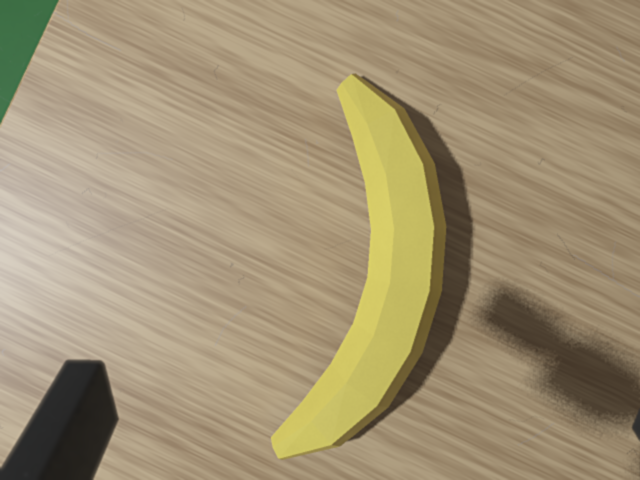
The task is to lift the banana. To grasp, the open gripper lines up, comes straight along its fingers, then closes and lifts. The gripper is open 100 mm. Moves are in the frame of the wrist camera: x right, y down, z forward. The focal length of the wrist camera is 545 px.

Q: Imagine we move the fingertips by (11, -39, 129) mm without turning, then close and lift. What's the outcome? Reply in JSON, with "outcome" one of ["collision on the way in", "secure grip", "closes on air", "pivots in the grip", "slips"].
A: {"outcome": "secure grip"}

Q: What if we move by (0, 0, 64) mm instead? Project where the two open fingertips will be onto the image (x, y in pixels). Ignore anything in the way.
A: (192, 332) and (517, 337)

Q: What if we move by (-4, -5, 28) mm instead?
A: (141, 336) and (558, 343)
